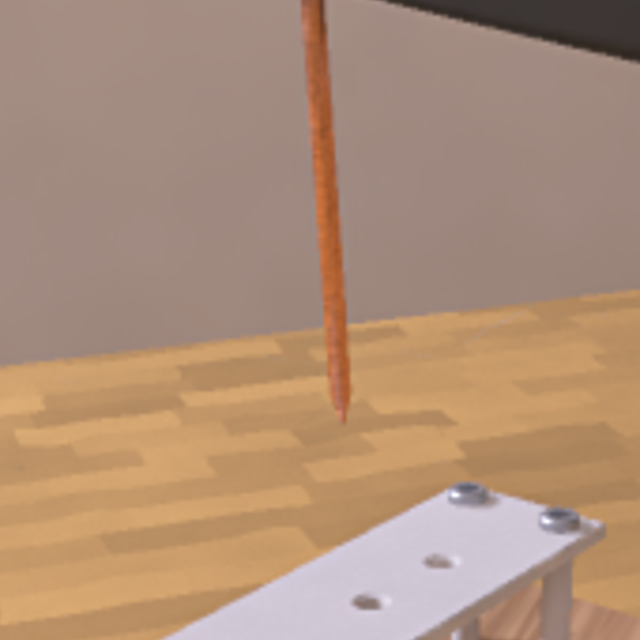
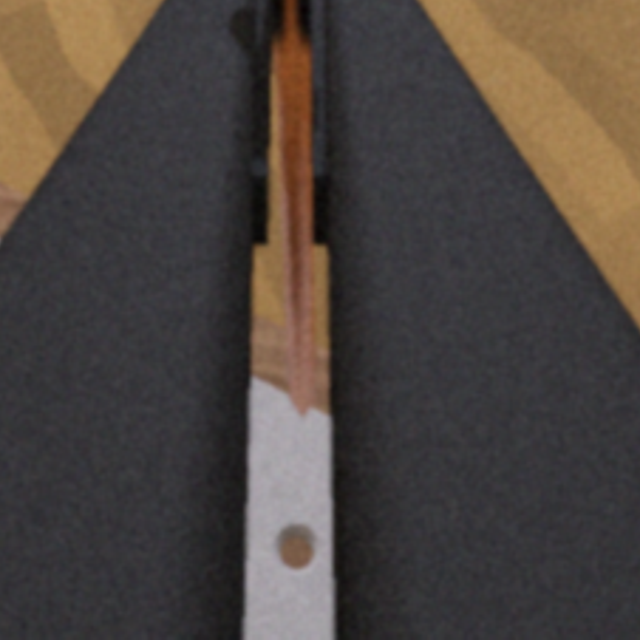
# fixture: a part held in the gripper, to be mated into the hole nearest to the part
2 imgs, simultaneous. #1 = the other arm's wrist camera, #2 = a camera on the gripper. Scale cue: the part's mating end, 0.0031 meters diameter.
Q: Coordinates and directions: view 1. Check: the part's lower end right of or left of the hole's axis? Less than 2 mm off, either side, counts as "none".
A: left

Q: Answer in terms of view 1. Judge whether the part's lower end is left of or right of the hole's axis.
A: left

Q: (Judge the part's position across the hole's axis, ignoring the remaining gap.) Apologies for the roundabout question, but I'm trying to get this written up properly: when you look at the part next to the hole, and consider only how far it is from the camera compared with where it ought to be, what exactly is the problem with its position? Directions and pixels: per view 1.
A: It's too far from the camera

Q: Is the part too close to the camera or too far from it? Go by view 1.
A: Too far

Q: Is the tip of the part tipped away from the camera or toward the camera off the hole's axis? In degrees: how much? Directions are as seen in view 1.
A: away, 1°

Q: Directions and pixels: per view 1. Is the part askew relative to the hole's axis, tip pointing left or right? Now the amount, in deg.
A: right, 2°

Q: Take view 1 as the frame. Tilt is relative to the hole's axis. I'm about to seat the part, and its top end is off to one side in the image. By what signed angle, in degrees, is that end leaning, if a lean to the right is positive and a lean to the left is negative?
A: -2°
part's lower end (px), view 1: [342, 424]
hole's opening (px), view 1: [371, 601]
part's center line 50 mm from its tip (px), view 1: [316, 54]
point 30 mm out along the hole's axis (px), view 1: [367, 409]
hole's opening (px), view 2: [296, 548]
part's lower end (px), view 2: [303, 416]
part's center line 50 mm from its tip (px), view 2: [294, 130]
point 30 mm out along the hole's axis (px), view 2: [298, 438]
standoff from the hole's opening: 27.3 mm
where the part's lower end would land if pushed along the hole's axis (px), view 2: [301, 516]
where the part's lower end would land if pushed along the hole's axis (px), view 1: [347, 598]
